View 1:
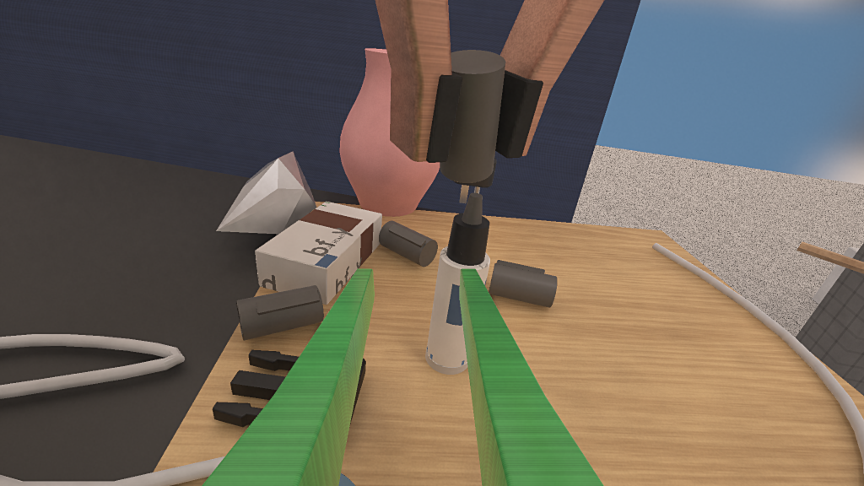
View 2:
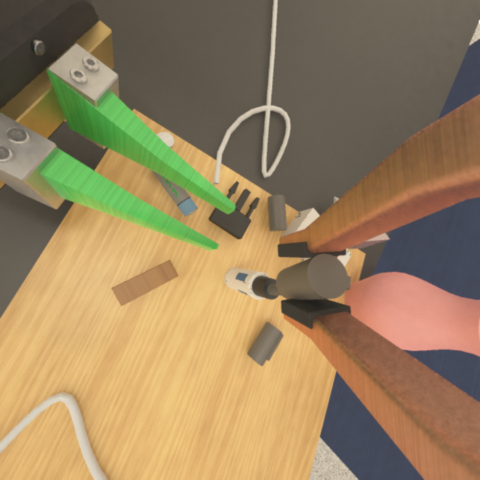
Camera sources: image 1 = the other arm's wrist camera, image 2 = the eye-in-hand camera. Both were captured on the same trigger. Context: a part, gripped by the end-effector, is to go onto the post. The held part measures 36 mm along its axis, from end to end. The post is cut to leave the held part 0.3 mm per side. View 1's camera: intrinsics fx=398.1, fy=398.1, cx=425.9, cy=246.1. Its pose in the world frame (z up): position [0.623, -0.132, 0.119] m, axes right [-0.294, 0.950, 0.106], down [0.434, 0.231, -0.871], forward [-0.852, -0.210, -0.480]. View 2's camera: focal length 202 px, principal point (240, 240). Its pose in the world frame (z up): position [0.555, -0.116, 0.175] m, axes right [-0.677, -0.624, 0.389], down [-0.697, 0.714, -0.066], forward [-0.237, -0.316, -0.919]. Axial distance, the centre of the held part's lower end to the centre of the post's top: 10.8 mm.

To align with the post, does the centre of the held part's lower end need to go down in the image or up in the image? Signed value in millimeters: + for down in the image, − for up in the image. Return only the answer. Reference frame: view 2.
6.2
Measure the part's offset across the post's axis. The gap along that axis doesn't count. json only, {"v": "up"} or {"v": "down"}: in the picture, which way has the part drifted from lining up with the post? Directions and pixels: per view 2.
{"v": "up"}
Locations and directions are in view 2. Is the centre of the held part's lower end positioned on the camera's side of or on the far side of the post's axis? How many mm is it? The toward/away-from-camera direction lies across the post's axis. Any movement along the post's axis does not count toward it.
2.2 mm to the camera's side
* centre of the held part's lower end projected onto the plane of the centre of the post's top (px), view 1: (461, 197)
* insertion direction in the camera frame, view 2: [-0.39, 0.07, 0.92]
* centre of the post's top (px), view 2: (281, 291)
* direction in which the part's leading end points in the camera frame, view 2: [-0.19, 0.29, 0.94]
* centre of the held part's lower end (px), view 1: (466, 168)
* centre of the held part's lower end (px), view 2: (290, 283)
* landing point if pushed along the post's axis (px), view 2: (280, 281)
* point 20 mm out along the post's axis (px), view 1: (485, 141)
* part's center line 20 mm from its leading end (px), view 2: (308, 279)
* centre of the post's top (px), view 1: (476, 195)
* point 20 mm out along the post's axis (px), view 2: (302, 298)
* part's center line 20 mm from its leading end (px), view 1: (469, 113)
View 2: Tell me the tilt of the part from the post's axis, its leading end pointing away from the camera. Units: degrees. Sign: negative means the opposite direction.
14
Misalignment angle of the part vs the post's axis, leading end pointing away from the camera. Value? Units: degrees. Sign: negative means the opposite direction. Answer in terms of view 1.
17
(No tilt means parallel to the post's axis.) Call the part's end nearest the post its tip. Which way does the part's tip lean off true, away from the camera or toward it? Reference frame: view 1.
Away
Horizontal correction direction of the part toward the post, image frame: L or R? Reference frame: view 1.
R
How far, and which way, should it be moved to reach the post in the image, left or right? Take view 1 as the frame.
5.1 mm right
